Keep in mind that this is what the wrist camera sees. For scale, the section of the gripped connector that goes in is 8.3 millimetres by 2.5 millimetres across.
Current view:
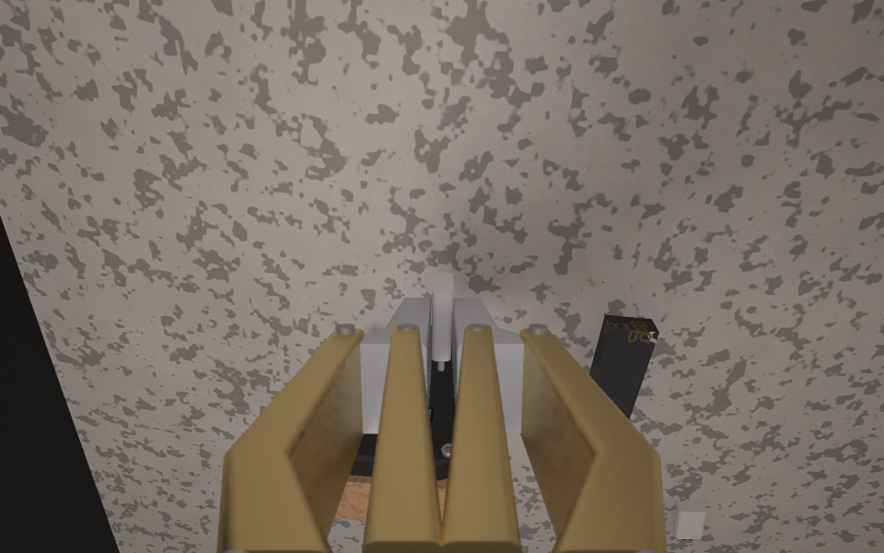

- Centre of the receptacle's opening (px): x=429, y=413
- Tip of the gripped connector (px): x=440, y=364
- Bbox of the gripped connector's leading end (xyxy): [437, 356, 444, 371]
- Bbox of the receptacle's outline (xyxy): [424, 405, 434, 422]
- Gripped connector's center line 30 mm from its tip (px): x=442, y=292
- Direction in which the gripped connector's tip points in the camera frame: [-0.03, 0.88, 0.48]
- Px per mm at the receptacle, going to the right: 2.6
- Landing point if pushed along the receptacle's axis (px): x=440, y=412
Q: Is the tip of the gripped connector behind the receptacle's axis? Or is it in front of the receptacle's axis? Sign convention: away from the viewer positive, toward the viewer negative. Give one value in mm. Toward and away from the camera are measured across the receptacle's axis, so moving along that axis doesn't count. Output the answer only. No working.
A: 1
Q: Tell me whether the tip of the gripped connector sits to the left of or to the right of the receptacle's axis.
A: Right
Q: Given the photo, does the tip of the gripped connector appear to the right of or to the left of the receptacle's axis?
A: Right
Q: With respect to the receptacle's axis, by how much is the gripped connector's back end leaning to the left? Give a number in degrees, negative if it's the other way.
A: -1.5
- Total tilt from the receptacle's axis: 1.5°
